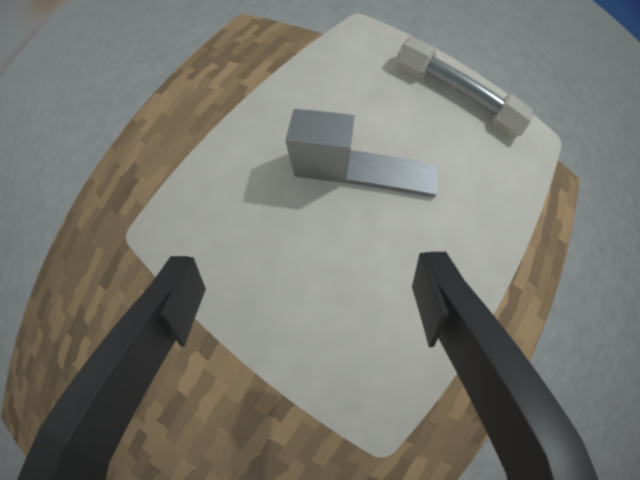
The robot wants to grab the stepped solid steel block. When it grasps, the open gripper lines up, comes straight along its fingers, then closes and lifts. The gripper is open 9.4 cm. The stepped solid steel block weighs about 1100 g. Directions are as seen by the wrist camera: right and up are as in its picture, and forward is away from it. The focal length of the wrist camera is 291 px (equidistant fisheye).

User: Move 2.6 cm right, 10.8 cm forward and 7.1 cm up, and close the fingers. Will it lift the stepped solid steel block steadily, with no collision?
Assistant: No.

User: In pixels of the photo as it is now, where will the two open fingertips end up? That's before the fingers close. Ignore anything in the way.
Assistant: (285, 170) and (400, 169)

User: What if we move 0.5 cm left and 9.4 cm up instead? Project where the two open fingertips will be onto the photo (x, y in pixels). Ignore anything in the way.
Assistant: (203, 81) and (395, 70)

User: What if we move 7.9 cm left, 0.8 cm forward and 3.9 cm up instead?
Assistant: (89, 198) and (235, 182)
